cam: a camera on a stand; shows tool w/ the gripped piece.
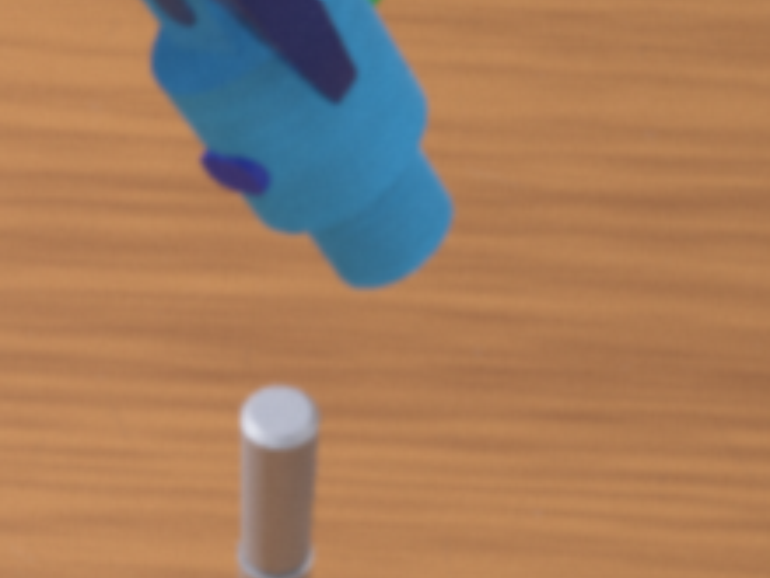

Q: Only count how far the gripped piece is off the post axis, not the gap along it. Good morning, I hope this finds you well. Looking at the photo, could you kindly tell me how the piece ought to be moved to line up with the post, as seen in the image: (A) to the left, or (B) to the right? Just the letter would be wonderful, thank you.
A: A
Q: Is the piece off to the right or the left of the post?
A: It's off to the right.
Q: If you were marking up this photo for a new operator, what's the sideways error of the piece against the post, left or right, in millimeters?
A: Right, 21.1 mm
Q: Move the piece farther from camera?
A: No
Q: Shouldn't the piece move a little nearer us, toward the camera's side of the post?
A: Yes
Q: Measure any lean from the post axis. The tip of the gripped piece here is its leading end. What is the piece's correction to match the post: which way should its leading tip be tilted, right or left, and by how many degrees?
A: Left, 32 degrees
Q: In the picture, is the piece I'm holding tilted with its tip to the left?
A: No
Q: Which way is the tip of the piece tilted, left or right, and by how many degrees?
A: Right, 32 degrees
